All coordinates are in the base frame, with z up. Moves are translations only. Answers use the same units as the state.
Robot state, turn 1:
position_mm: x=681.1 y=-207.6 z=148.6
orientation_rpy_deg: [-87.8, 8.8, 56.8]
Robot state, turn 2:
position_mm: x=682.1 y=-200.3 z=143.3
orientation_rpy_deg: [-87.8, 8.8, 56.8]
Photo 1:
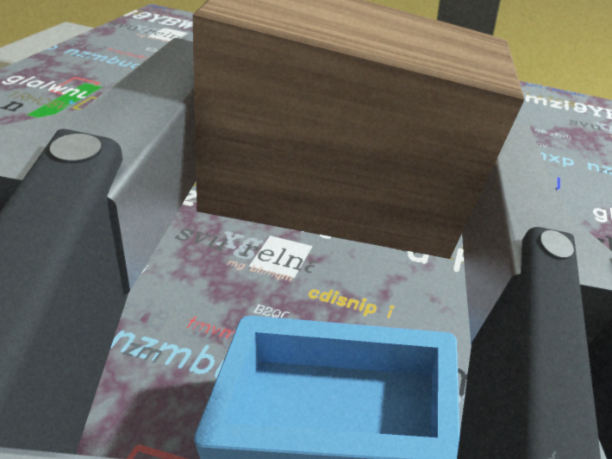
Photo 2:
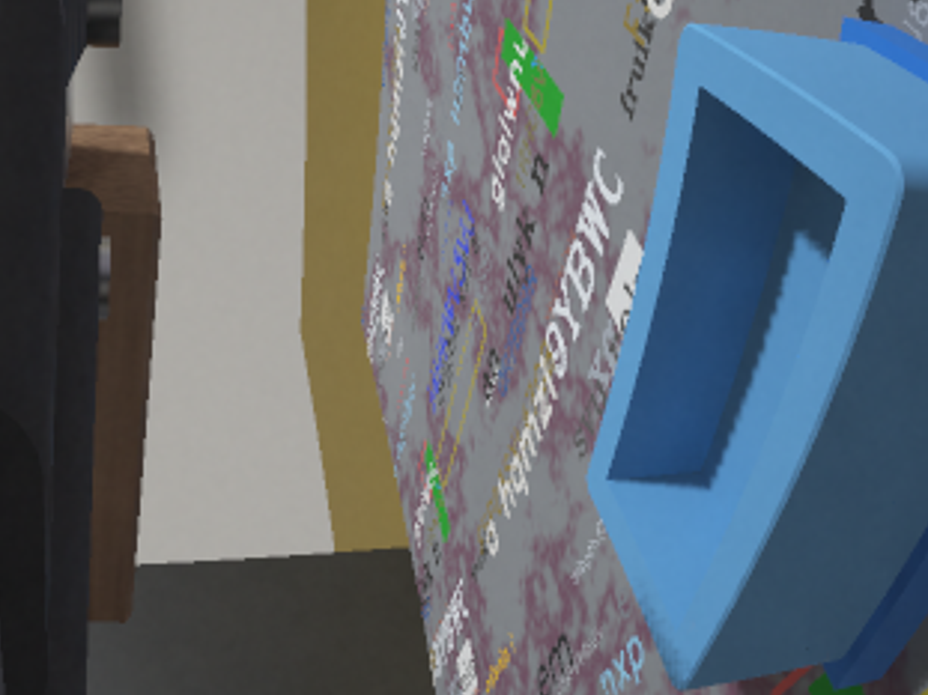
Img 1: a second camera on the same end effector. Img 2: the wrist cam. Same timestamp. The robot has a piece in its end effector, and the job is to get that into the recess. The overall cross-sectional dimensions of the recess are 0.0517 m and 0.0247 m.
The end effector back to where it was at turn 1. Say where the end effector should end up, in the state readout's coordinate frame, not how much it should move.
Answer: x=681.1 y=-207.6 z=148.6
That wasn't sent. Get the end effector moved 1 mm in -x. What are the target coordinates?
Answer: x=681.1 y=-200.3 z=143.3
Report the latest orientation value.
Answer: [-87.8, 8.8, 56.8]
